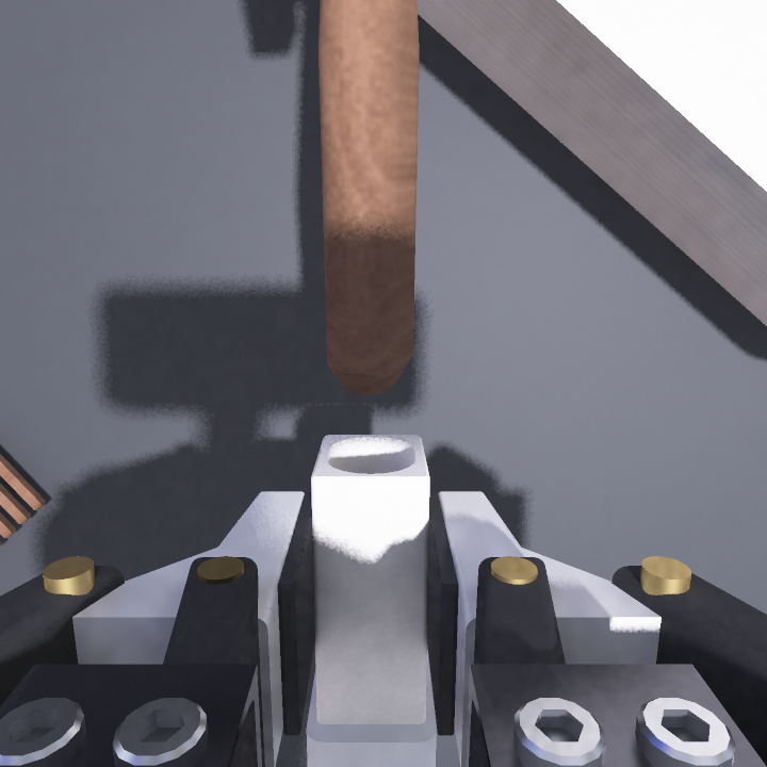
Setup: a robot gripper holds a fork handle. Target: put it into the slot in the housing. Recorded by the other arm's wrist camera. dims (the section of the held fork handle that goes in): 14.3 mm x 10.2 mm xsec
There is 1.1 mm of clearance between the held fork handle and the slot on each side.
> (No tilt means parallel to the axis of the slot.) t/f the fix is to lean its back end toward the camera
false
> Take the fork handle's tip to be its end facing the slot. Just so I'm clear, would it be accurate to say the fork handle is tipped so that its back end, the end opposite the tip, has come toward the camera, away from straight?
Yes
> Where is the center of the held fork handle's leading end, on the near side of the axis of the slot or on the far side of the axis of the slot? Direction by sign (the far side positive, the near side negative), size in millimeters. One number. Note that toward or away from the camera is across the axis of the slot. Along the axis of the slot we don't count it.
2.1
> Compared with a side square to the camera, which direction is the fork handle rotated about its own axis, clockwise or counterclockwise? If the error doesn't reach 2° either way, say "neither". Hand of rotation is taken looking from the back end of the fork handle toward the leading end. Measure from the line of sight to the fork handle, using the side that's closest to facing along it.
Clockwise
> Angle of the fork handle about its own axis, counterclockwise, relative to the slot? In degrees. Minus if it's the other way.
-24
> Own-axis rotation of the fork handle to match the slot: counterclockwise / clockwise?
Counterclockwise
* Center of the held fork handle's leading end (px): [371, 384]
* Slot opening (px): [371, 453]
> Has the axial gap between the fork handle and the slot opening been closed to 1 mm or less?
No
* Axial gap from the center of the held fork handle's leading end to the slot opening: 9.6 mm
